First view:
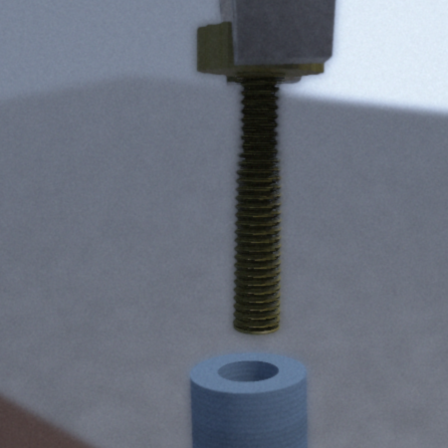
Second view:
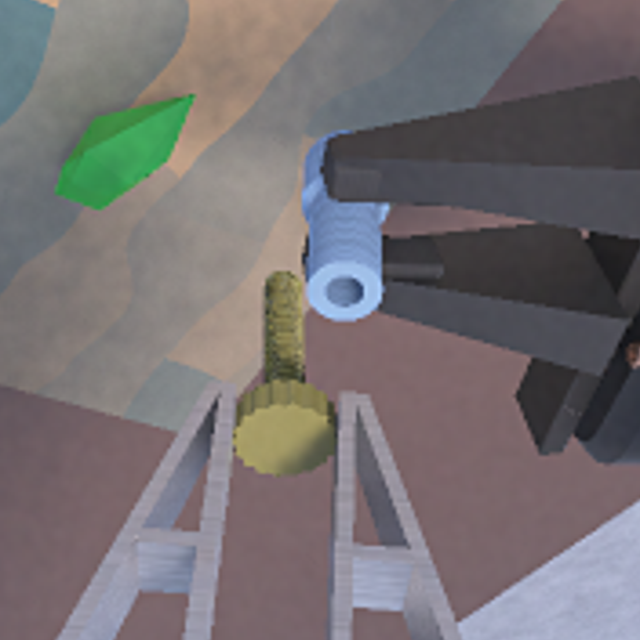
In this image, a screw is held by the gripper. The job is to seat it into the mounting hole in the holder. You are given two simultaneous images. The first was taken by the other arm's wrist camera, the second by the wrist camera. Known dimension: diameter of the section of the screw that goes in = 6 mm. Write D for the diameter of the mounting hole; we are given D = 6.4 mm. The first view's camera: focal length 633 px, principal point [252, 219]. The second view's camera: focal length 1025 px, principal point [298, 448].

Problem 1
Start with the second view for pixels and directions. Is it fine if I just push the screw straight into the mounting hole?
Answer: Not yet. Tilt the screw's back end 3° left, pivoting on its leading end. Shift the screw 0.99 cm right and 0.24 cm away from the camera. Then guide it straight in.
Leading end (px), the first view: [256, 328]
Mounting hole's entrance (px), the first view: [248, 370]
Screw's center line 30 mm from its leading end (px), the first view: [260, 70]
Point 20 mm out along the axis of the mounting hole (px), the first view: [243, 178]
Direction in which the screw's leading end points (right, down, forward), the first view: [-0.01, 0.99, 0.16]
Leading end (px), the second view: [283, 284]
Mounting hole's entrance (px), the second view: [344, 291]
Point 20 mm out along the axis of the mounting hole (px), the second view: [344, 378]
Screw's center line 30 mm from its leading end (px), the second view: [284, 418]
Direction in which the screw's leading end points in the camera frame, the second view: [-0.02, -0.73, 0.68]
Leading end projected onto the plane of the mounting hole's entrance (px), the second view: [283, 277]
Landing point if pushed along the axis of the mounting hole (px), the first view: [256, 341]

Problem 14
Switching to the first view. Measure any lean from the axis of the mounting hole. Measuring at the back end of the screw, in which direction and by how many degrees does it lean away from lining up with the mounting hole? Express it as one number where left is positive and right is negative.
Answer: -2°

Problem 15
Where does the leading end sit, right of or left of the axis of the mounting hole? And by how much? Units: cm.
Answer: Right, 0.10 cm

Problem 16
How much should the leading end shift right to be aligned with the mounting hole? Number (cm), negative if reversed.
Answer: -0.10
